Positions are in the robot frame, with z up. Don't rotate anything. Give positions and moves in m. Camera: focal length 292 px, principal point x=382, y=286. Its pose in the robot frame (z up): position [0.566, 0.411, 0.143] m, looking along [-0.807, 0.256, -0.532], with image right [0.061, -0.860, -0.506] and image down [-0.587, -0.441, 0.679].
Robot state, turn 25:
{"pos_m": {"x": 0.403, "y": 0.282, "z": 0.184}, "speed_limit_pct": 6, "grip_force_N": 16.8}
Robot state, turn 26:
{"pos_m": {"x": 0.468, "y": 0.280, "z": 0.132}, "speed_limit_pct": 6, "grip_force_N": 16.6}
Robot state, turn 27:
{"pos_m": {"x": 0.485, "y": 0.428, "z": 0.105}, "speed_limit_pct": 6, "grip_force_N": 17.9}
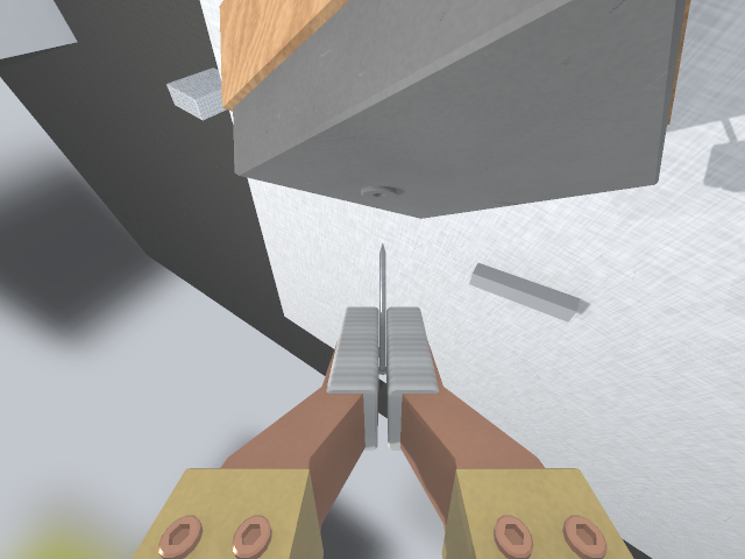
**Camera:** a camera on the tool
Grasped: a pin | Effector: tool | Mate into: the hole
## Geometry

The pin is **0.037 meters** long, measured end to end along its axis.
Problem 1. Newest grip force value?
17.9 N

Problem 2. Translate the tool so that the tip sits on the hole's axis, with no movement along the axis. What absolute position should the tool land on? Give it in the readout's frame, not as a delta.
{"x": 0.485, "y": 0.429, "z": 0.106}

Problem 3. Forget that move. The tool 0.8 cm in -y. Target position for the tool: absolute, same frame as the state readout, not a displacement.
{"x": 0.485, "y": 0.420, "z": 0.105}

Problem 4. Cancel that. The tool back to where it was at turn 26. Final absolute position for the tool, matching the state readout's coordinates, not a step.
{"x": 0.468, "y": 0.280, "z": 0.132}
